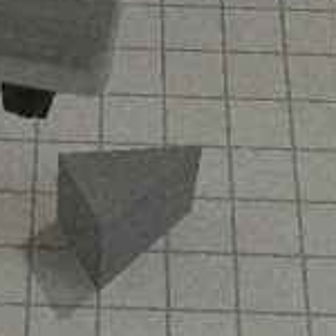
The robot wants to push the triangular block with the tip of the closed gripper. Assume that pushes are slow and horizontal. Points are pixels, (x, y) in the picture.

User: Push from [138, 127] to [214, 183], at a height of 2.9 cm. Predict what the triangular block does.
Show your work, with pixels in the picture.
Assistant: In the picture, it goes mostly right.
The center of mass is at [118, 209]. Projected to the push's height, it's at [119, 199].
The push's line passes above the center of mass.
Pushing right, above the center of mass, turns it clockwise.
Answer: It slides, and turns clockwise by about 20° (seen from above).
